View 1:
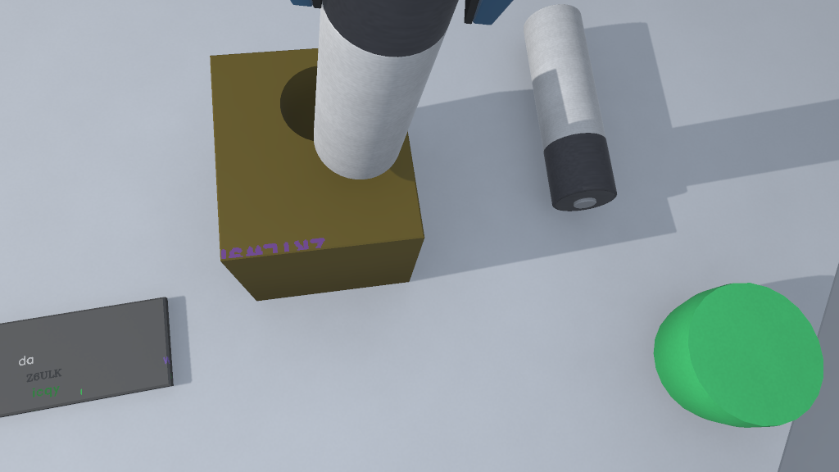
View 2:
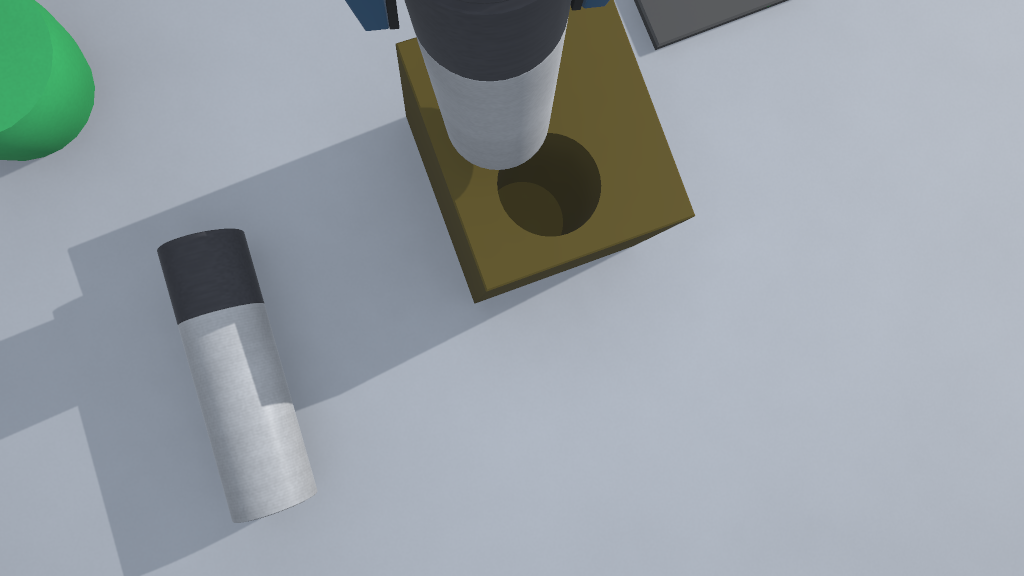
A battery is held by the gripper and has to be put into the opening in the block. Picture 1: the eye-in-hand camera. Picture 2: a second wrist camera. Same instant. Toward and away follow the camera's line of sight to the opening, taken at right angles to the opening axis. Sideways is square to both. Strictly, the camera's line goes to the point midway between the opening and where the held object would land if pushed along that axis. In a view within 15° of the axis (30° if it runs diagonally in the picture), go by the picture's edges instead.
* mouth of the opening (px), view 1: (324, 102)
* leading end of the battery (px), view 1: (357, 139)
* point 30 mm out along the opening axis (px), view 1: (315, 28)
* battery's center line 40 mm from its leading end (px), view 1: (379, 39)
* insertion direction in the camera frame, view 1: [-0.09, 0.30, 0.95]
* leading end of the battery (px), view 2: (497, 119)
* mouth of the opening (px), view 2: (549, 184)
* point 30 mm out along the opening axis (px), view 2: (577, 145)
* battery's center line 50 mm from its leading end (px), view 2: (489, 4)
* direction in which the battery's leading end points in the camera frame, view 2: [0.00, 0.06, 1.00]
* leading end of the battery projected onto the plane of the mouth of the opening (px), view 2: (494, 129)
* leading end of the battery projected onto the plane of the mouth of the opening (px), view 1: (357, 152)
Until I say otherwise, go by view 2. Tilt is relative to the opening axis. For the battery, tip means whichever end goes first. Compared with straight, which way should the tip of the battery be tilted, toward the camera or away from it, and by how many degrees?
Toward the camera, 3°
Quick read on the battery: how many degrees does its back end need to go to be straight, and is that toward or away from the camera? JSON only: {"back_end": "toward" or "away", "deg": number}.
{"back_end": "away", "deg": 3}
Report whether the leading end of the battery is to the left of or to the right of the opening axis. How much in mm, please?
left, 15.4 mm
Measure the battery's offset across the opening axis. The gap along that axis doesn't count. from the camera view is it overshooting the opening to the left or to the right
to the left
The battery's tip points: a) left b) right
b
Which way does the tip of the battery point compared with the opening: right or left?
Right
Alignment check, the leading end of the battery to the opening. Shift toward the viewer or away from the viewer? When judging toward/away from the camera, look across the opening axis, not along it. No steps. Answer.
toward
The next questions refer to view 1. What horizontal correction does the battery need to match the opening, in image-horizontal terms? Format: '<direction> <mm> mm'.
left 7.6 mm
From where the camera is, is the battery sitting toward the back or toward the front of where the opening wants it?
front
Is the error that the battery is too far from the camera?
No
